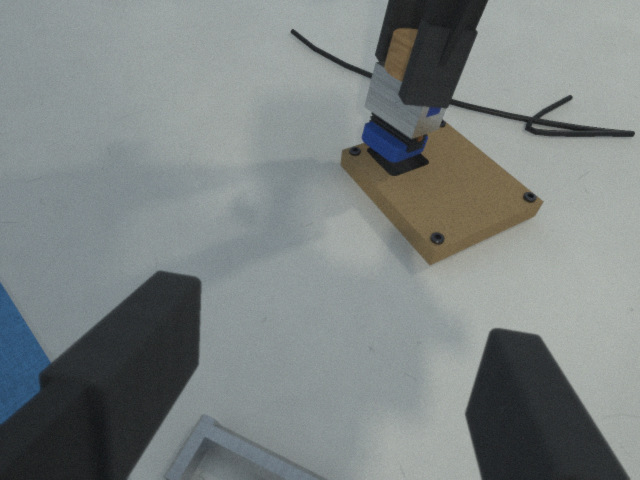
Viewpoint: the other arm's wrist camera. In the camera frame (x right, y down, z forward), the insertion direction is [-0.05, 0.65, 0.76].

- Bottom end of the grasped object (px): (391, 145)
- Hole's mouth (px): (397, 156)
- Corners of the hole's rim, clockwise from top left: (364, 149), (402, 136), (431, 163), (392, 177)
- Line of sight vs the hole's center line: 53 degrees
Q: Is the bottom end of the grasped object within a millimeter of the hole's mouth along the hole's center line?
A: No
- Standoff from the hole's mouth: 7.2 mm
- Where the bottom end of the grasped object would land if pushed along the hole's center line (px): (389, 155)
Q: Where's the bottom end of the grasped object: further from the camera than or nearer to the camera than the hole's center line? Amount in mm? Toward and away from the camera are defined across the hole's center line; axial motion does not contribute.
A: Nearer, 1.2 mm
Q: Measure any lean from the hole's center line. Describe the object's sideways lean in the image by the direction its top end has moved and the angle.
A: Right, 5°
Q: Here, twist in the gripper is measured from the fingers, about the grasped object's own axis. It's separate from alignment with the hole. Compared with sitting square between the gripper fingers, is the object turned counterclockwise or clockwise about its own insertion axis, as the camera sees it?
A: Counterclockwise
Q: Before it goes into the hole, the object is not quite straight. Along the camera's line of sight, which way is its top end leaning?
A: Away from the camera
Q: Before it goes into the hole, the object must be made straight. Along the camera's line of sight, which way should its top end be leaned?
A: Toward the camera
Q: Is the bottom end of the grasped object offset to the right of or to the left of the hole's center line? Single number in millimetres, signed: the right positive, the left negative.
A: -4.6
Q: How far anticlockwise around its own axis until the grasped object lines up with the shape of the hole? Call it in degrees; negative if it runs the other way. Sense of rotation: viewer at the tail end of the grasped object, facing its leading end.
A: -9
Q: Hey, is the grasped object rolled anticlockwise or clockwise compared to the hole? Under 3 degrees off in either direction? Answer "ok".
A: Anticlockwise
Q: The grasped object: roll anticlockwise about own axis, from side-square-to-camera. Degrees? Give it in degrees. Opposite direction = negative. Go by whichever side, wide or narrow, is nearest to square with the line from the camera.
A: -34
